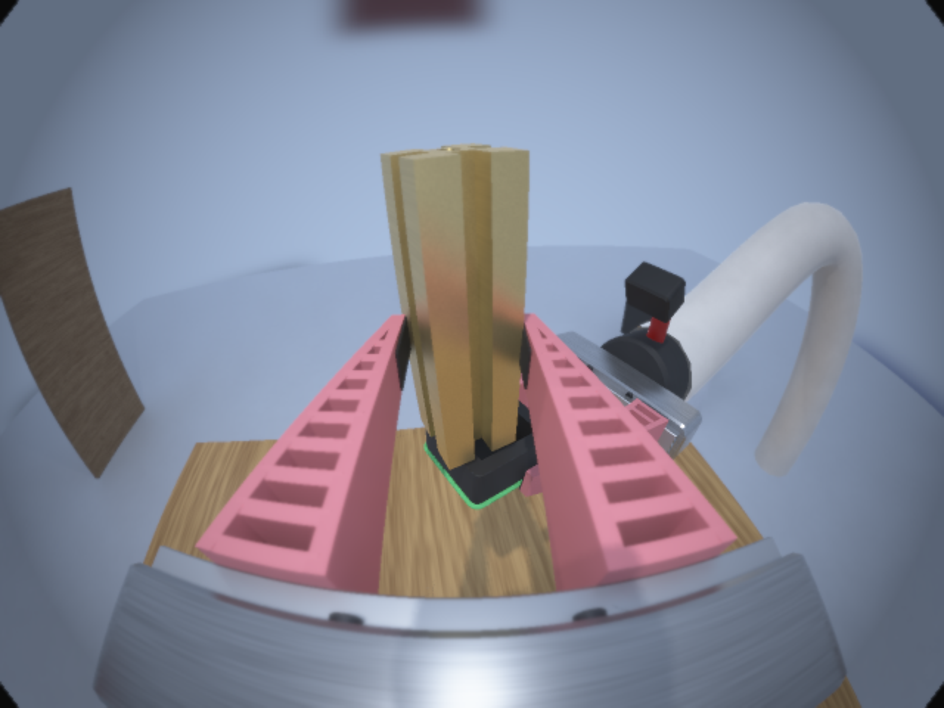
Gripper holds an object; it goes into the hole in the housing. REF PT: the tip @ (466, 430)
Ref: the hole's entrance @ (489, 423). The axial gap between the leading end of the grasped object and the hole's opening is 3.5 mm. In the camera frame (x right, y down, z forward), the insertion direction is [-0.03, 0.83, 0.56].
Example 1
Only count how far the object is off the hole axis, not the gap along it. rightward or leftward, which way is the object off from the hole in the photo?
leftward
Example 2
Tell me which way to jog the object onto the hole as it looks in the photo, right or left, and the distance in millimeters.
Right, 9.7 millimeters
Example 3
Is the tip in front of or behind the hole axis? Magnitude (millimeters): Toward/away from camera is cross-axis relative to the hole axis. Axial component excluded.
8.7 mm in front
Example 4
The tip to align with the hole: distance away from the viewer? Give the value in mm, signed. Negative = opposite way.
8.7
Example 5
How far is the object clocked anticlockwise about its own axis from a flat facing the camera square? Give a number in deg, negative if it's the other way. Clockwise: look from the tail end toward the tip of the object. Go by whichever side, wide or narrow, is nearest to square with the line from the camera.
24
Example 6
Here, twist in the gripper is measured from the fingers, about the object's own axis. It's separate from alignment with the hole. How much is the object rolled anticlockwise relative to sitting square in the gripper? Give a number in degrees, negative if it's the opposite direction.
26
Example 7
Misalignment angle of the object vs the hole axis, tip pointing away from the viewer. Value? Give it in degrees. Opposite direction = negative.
4
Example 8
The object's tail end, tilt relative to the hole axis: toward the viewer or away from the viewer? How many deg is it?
4° toward
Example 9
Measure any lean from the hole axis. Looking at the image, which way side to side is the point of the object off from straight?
Right
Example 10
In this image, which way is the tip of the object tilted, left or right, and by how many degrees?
Right, 4 degrees
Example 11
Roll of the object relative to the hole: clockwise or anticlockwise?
clockwise
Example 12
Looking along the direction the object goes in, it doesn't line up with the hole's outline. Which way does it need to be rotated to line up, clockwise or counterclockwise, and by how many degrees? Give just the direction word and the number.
counterclockwise 7
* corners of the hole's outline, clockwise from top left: (441, 416), (495, 393), (537, 430), (481, 460)
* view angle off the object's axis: 40°
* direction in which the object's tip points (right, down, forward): [0.03, 0.79, 0.61]
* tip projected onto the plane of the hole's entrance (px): (466, 436)
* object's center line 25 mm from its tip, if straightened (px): (468, 384)
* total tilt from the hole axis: 6°
